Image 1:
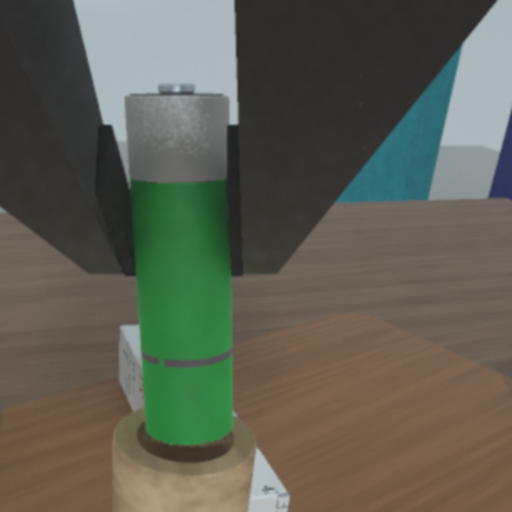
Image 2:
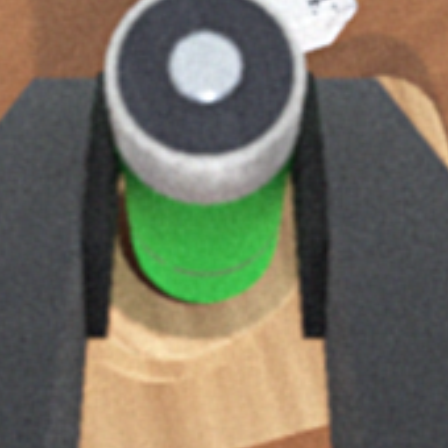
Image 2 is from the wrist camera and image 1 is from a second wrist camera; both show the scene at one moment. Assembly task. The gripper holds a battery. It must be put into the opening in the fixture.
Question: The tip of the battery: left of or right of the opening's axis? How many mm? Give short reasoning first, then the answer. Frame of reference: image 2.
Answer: Lower end at [205, 232], opening at [196, 223]
Gap along the axis ≈ 2.4 mm
Pushed straight in, it lands at [202, 235]
Its miss has a component of 6.0 px right
Scale that way ≈ 9.9 px/mm
Offset = 6.0 / 9.9 = 0.6 mm
So: Right, 0.6 mm

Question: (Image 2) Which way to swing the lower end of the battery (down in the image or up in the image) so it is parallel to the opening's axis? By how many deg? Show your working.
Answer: Lower end at [205, 232]
50 mm back along its center line: [205, 69]
If it were straight, that would be at [280, 144]
The difference has a component of 75.3 px up in the image
At about 13.83 px/mm, that's 75.3 / 13.83 = 5.4 mm
Its back end leans asin(5.4 / 50) = 6° that way, so its lower end points down in the image
So: Up, 6°

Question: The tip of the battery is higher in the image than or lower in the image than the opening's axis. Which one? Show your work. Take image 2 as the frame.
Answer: Lower end at [205, 232], opening at [196, 223]
Gap along the axis ≈ 2.4 mm
Pushed straight in, it lands at [202, 235]
Its miss has a component of 12.1 px down in the image
Scale that way ≈ 9.92 px/mm
Offset = 12.1 / 9.92 = 1.2 mm
So: Lower

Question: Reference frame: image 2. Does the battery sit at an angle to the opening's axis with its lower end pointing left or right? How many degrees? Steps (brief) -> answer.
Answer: Lower end at [205, 232]
50 mm back along its center line: [205, 69]
If it were straight, that would be at [280, 144]
The difference has a component of 73.4 px left
At about 13.99 px/mm, that's 73.4 / 13.99 = 5.2 mm
Its back end leans asin(5.2 / 50) = 6° that way, so its lower end points right
So: Right, 6°
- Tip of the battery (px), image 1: [189, 427]
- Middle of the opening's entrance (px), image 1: [185, 436]
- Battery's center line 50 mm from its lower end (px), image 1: [176, 93]
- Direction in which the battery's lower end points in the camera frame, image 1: [0.00, 0.90, 0.43]
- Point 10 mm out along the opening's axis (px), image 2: [207, 209]
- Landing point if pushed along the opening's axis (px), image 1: [188, 440]
